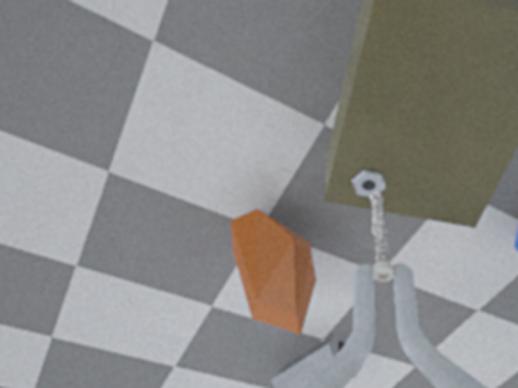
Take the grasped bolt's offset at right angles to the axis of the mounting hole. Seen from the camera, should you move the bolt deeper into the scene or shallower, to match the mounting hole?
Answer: Deeper
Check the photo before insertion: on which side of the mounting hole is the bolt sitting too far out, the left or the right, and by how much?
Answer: The right, 2 mm
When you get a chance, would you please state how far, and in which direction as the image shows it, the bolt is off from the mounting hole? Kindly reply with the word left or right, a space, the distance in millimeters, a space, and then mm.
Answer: right 2 mm
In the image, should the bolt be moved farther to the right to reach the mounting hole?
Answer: No
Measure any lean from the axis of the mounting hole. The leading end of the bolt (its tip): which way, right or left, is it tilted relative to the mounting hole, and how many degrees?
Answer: Left, 2°
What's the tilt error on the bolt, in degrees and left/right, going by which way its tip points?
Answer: 2° left
